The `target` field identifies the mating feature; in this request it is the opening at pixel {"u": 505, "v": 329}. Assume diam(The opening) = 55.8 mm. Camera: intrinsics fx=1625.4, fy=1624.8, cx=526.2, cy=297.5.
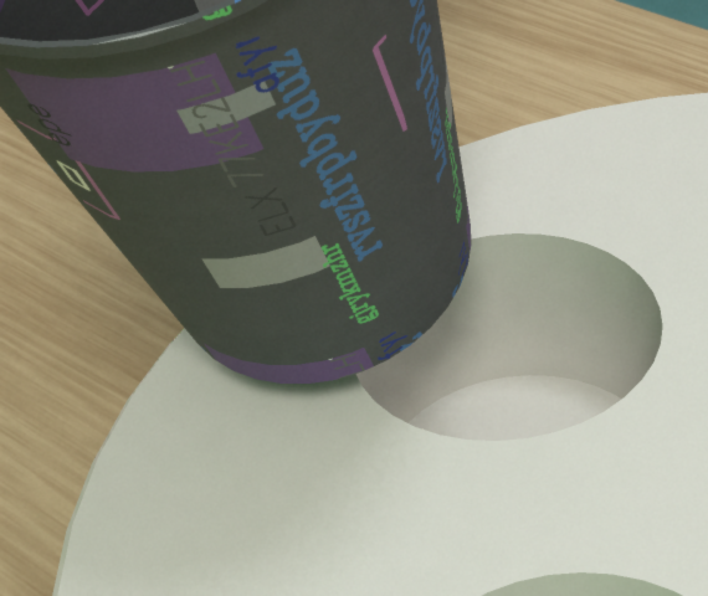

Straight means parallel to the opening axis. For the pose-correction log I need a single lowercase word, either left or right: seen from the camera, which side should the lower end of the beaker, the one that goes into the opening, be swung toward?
left

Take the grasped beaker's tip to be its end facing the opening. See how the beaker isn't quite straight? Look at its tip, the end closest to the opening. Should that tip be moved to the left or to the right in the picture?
Left

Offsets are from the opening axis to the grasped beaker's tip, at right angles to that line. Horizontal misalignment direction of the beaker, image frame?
left

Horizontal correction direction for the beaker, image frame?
right

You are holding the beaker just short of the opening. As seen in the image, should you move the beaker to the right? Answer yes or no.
Yes

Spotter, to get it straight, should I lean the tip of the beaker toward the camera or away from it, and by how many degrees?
Toward the camera, 14°

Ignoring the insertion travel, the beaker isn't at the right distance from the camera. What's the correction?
Bring it closer to the camera.

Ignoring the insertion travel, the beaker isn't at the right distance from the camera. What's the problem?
It's too far from the camera.

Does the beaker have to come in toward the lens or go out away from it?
in
